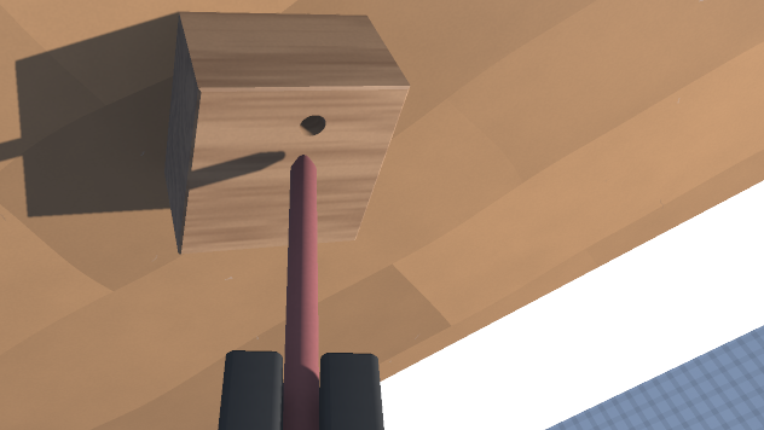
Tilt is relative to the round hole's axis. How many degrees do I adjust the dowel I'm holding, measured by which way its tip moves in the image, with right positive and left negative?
-14°
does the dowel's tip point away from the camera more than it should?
yes
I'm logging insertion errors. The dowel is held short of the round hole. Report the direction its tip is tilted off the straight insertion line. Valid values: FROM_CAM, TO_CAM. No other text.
FROM_CAM
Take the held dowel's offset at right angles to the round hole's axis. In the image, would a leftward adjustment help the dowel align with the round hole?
No
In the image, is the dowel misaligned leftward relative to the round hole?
Yes
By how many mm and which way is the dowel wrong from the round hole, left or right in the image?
4 mm left
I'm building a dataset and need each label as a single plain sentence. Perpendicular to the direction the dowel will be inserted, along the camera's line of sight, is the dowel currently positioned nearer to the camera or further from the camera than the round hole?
It is positioned further from the camera.
